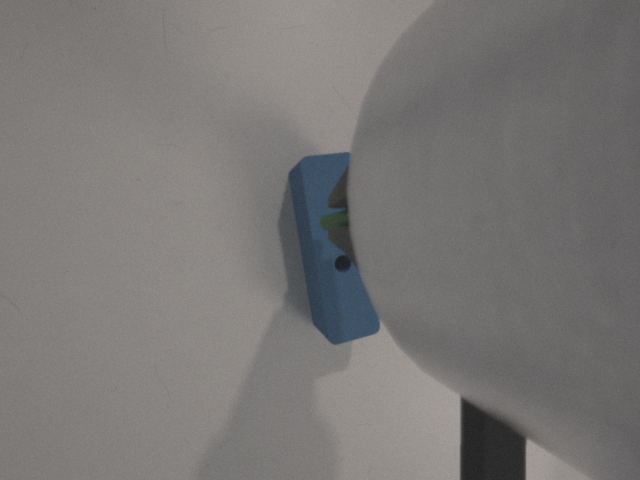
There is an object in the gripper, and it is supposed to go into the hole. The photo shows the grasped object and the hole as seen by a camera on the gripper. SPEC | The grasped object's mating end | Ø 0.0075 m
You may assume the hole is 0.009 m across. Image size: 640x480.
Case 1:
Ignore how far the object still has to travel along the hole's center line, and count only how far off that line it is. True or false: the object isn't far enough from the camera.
True
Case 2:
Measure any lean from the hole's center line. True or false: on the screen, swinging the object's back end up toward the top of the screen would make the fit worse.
True
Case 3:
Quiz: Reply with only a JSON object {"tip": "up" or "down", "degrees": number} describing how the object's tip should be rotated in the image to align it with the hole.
{"tip": "up", "degrees": 3}
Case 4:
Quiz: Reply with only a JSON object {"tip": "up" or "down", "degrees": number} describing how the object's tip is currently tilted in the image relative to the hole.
{"tip": "down", "degrees": 3}
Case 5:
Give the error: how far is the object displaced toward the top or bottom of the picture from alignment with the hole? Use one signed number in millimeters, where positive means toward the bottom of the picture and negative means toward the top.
-19.3 mm
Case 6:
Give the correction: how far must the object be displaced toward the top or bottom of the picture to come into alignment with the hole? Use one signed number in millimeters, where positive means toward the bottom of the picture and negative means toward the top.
+19.3 mm
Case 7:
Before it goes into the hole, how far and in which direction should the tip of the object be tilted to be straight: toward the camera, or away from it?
5° away from the camera
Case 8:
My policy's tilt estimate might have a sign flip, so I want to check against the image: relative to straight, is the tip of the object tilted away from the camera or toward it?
The tip is tilted toward the camera.
